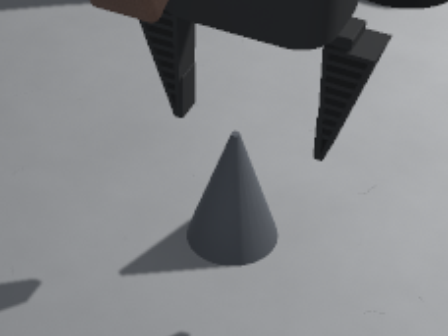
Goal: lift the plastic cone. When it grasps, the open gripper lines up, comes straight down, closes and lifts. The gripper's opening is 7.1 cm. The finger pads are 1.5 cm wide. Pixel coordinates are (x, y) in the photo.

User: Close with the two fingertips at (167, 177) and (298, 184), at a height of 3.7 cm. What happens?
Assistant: It's held firmly, and lifts cleanly.
